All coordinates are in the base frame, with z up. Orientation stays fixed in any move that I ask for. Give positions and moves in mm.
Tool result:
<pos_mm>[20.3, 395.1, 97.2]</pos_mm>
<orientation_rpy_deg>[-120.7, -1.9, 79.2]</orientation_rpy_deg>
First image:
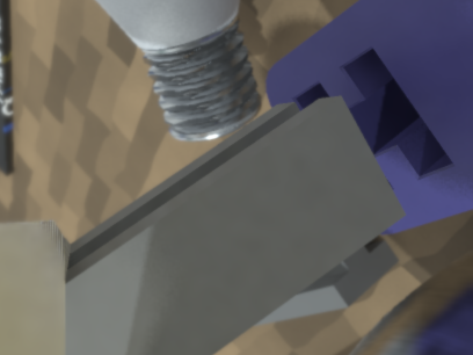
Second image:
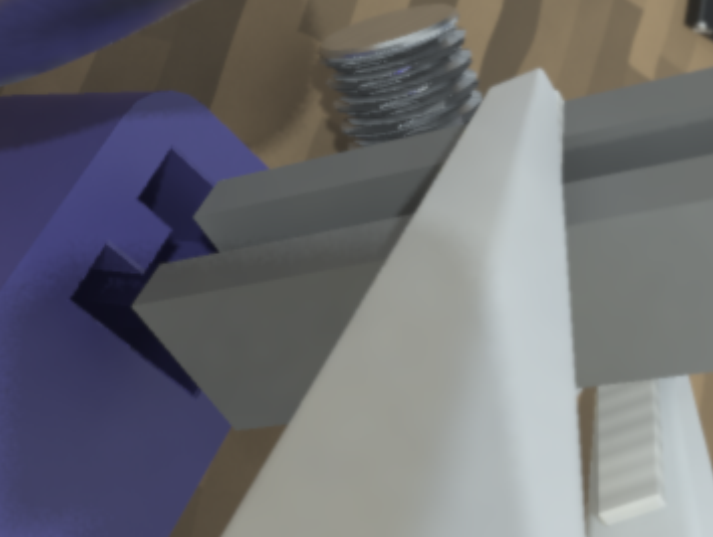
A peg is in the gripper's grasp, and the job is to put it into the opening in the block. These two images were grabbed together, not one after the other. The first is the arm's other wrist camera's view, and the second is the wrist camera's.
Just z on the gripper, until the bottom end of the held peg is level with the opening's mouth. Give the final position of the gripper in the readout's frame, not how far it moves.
[20.3, 395.1, 85.1]
